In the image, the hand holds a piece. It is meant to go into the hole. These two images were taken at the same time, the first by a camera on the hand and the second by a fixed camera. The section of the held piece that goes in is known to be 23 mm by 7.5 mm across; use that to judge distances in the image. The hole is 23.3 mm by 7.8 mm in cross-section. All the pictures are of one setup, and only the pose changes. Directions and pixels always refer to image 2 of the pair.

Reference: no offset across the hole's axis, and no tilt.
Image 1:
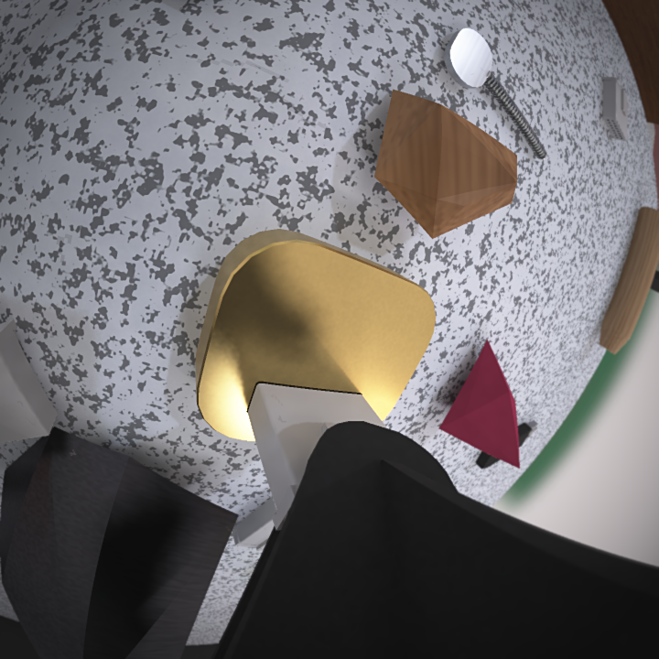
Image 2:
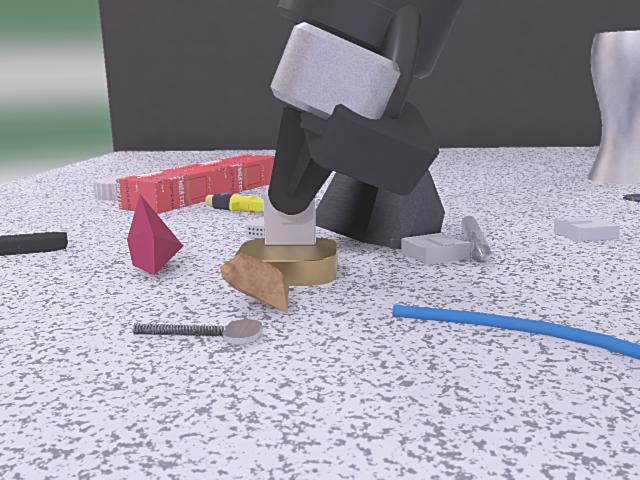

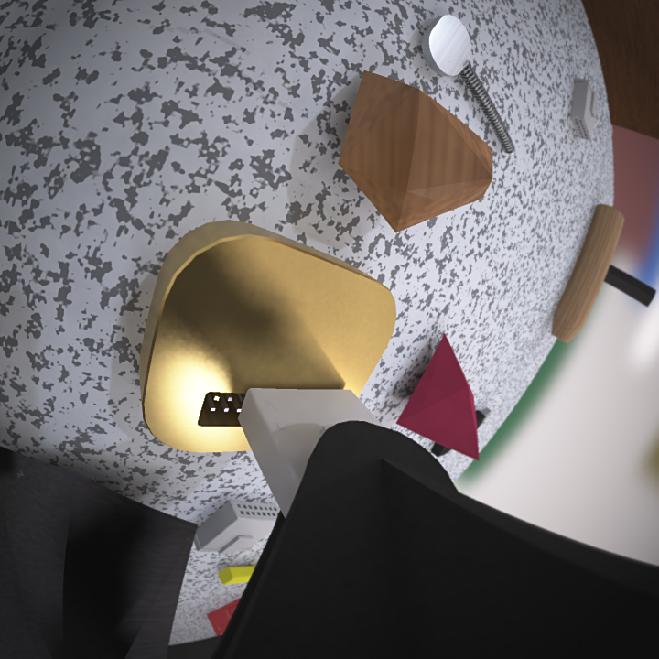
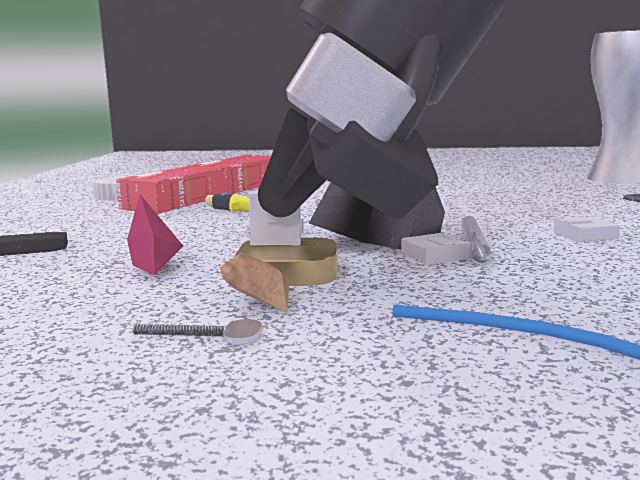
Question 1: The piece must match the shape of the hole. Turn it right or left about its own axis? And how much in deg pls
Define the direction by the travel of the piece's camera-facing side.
left, 3.0°
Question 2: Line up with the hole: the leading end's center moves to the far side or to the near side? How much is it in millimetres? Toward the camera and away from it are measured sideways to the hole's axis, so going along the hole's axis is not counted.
far side, 1.5 mm
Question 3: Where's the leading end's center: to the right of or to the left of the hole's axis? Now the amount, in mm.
left, 6.9 mm
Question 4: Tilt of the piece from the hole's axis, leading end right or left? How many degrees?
left, 1.7°
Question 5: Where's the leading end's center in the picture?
(275, 243)
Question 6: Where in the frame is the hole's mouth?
(290, 243)
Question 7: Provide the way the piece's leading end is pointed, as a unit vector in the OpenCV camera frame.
[-0.01, 0.97, 0.24]
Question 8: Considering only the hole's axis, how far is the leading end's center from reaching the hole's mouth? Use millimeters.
0.5 mm

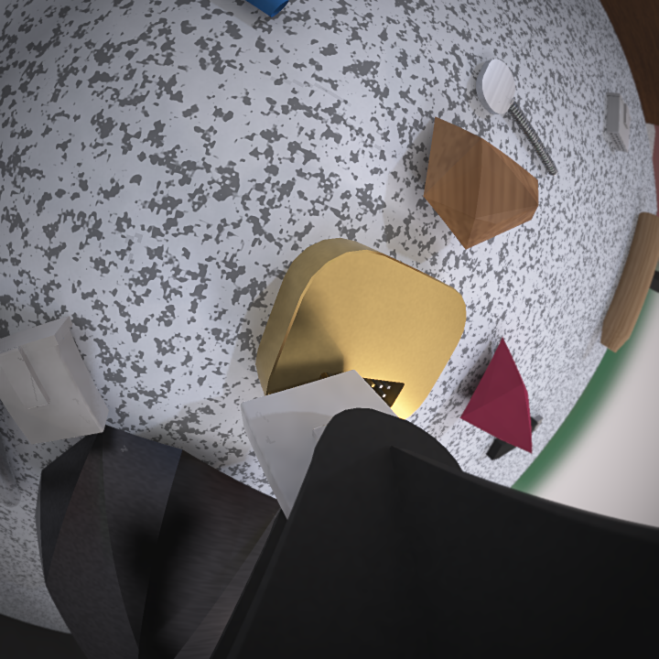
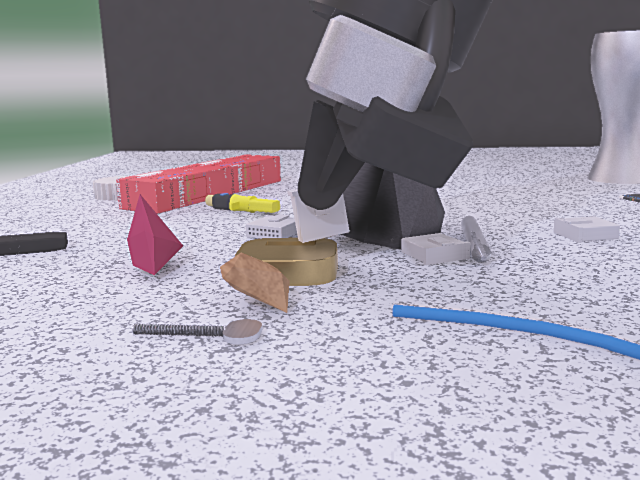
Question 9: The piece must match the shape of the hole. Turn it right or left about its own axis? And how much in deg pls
left, 21.5°
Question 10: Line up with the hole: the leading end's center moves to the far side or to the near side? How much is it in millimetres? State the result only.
far side, 0.4 mm
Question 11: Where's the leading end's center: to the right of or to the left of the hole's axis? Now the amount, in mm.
right, 15.4 mm
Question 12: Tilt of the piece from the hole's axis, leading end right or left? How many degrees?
right, 8.6°
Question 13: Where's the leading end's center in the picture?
(324, 236)
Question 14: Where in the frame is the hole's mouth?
(290, 243)
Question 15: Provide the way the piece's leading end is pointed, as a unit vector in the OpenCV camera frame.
[0.17, 0.96, 0.20]
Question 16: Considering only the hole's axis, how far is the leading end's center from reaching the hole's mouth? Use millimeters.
2.9 mm

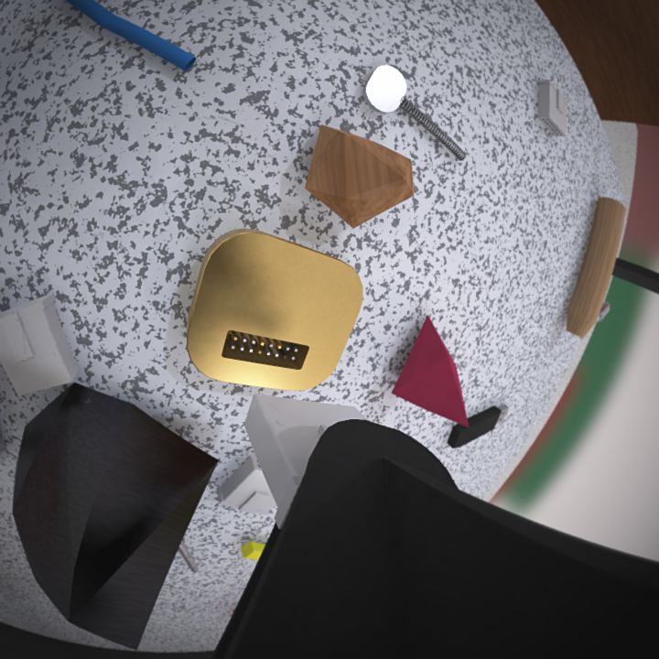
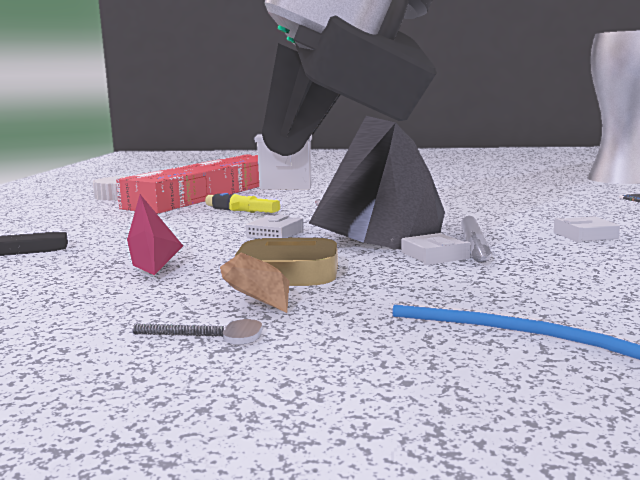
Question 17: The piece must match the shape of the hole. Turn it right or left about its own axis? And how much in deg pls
right, 2.2°
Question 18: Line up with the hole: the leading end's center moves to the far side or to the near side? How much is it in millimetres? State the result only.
near side, 1.5 mm
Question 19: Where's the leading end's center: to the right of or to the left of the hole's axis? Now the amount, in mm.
left, 1.3 mm
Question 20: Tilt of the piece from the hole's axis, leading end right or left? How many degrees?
right, 0.6°
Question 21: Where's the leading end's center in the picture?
(285, 187)
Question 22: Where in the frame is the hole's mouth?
(290, 243)
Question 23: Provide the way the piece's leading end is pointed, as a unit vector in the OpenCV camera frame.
[0.03, 0.94, 0.33]
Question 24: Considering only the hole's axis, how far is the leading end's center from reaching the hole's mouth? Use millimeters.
25.8 mm

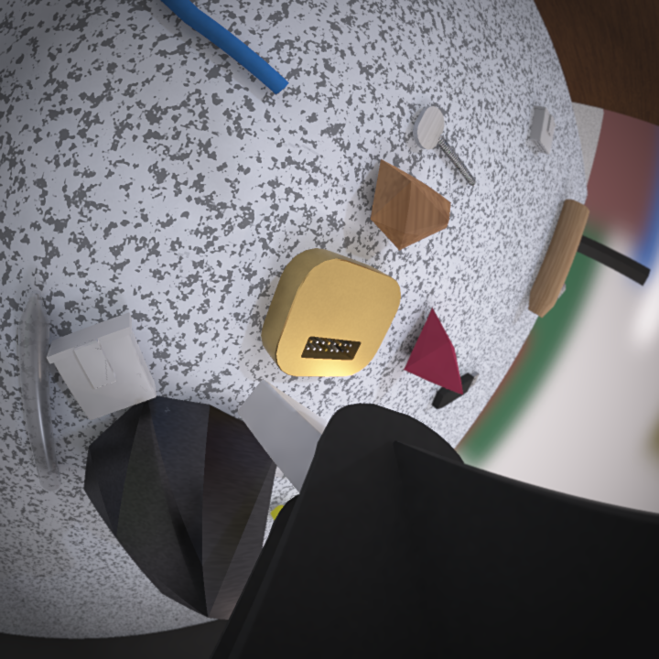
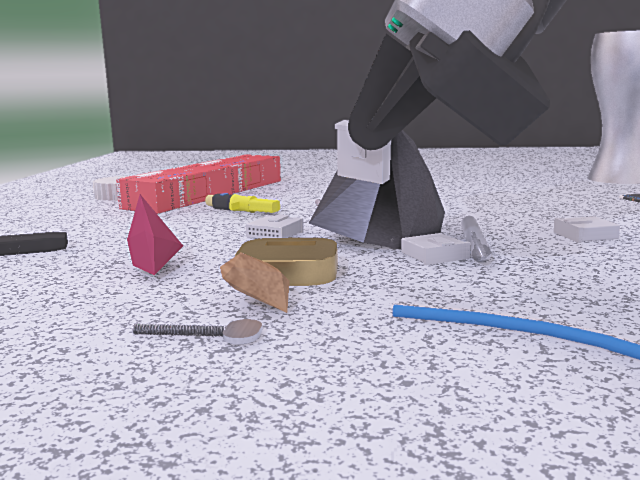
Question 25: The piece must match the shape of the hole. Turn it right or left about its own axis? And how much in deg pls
right, 29.3°
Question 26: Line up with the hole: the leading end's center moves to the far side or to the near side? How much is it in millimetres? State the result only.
far side, 2.0 mm
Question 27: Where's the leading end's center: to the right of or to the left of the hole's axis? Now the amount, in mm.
right, 33.5 mm
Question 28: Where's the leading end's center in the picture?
(363, 177)
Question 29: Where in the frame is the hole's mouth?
(290, 243)
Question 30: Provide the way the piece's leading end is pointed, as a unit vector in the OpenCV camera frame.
[0.02, 0.90, 0.43]
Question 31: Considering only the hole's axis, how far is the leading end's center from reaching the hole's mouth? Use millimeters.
30.2 mm

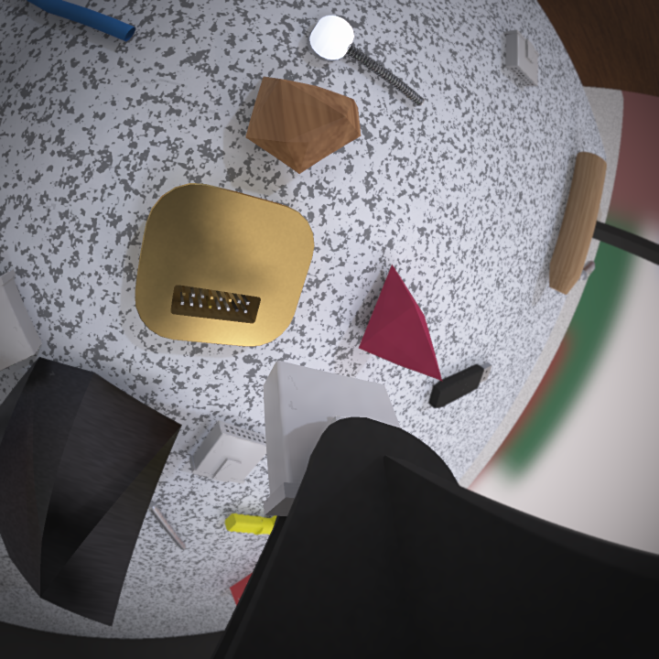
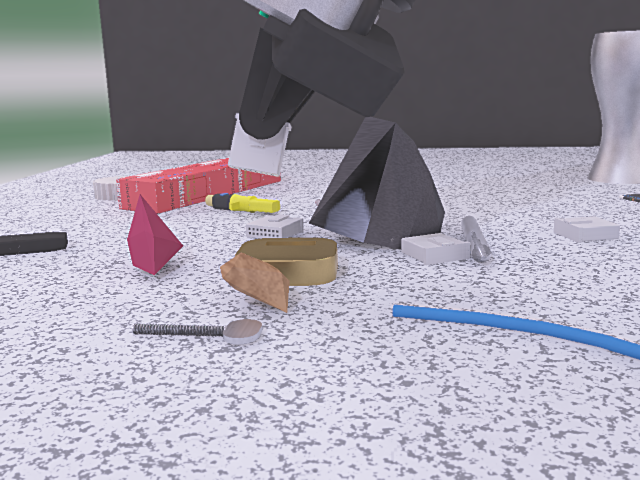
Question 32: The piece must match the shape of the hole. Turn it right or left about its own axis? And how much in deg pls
right, 3.8°
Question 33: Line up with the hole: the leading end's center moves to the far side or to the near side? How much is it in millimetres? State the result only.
near side, 2.9 mm
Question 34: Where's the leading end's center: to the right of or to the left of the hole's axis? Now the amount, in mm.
left, 15.6 mm
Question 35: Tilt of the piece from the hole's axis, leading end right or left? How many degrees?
left, 13.9°
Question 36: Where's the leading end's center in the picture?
(253, 171)
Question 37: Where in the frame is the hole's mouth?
(290, 243)
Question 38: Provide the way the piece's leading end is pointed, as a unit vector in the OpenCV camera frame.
[-0.20, 0.98, -0.02]
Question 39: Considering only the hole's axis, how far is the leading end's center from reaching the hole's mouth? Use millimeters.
33.6 mm
